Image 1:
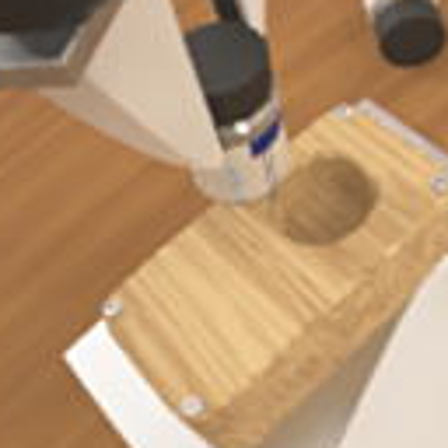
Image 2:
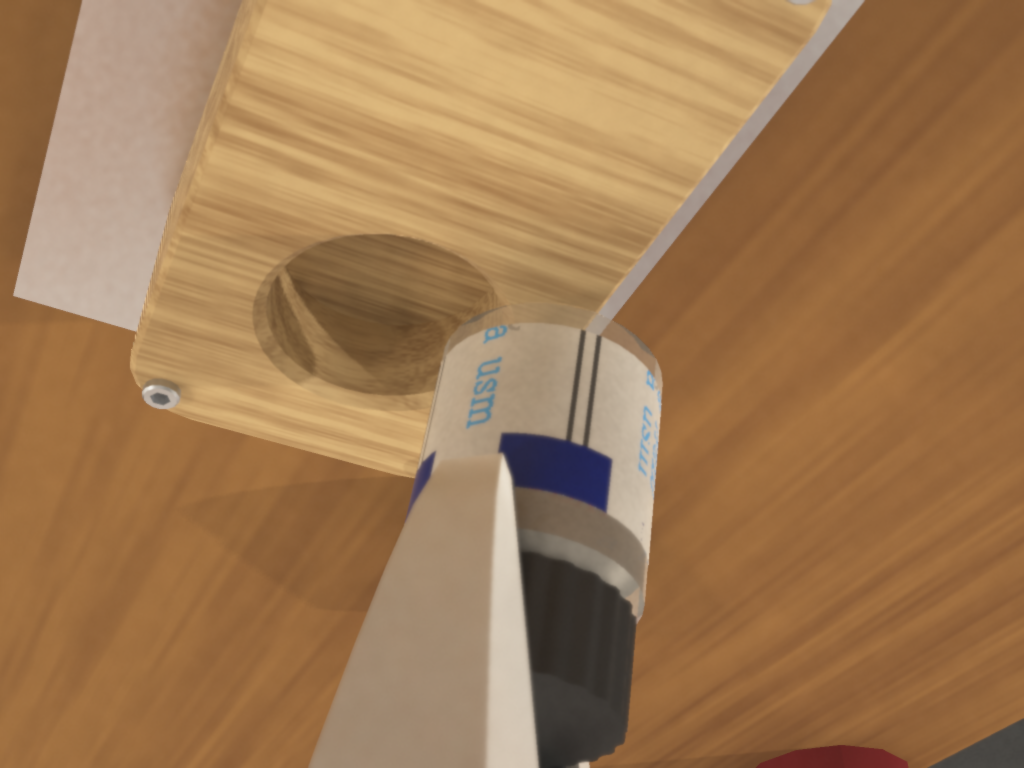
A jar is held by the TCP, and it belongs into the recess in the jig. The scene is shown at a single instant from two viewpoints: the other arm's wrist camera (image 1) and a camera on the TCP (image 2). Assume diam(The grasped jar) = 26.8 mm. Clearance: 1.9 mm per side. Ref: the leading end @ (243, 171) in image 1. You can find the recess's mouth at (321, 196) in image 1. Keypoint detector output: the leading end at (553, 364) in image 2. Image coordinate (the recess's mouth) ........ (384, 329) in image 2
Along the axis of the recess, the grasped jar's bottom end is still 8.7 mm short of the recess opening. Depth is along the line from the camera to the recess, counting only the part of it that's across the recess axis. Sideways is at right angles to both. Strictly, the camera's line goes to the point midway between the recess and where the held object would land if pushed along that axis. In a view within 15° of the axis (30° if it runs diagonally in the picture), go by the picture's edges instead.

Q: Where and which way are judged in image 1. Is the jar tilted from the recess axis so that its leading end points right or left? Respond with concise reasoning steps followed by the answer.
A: Leading end at (243, 171)
30 mm back along its center line: (225, 99)
If it were straight, that would be at (209, 100)
The difference has a component of 15.1 px right
At about 3.95 px/mm, that's 15.1 / 3.95 = 3.8 mm
Its back end leans asin(3.8 / 30) = 7° that way, so its leading end points left
Answer: Left
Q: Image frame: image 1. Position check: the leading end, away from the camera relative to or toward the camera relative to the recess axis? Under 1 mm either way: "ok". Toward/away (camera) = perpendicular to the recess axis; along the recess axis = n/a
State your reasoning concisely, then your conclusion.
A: Image 1: leading end at (243, 171), recess at (321, 196)
Image 2: leading end at (553, 364), recess at (384, 329)
Let g be the gap along the axis, d the offset away from image 1's camera, and s the offset to the right in image 1
s ≈ -17.6 mm
In image 1 it looks 14.4 mm out along the axis: 0.62 g + 0.78 d + 0.05 s = 14.4
In image 2 it looks 20.8 mm across the axis (right is positive): 0.79 d - 0.61 s = 20.8
Solving: g = 8.6 mm, d = 12.7 mm
Answer: Away
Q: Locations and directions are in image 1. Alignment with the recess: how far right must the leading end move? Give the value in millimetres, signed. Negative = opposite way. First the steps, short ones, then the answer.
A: Leading end at (243, 171), recess at (321, 196)
Gap along the axis ≈ 8.7 mm
Pushed straight in, it lands at (251, 190)
Its miss has a component of 61.4 px left
Scale that way ≈ 3.49 px/mm
Offset = 61.4 / 3.49 = 17.6 mm
Answer: 17.6
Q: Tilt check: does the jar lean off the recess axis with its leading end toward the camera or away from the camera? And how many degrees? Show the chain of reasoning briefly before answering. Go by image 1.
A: If it were straight, the jar would be seen about 42° from end-on
It's seen about 39° from end-on
Its back end leans 42 - 39 = 3° toward the camera, so its leading end points away from the camera
Answer: 3 deg away
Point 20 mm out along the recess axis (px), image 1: (304, 151)
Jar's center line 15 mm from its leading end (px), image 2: (537, 465)
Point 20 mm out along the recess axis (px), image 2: (373, 454)
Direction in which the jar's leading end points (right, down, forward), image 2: [0.14, -0.78, 0.61]
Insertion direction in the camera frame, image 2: [0.00, -0.77, 0.64]
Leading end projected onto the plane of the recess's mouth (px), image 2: (551, 312)
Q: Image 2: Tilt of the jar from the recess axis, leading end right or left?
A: Right
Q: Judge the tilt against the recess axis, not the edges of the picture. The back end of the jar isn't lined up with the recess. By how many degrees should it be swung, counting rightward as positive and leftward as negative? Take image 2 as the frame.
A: +8°
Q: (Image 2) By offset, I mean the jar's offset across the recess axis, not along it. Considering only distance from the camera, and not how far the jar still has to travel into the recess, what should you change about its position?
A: Move it farther from the camera
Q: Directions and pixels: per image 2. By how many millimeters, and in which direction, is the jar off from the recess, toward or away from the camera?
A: 4.2 mm toward the camera
